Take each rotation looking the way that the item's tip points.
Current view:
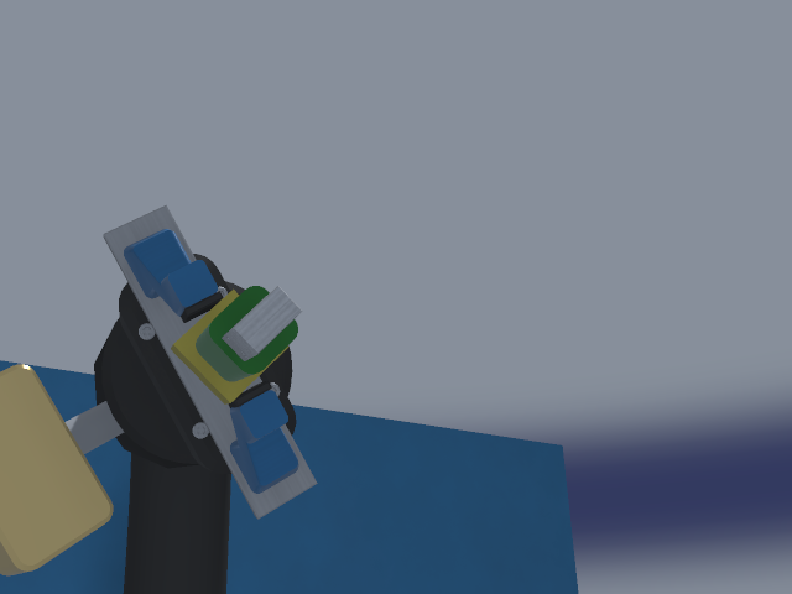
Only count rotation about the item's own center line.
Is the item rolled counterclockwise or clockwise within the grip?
Clockwise
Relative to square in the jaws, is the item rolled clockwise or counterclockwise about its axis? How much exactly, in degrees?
15° clockwise
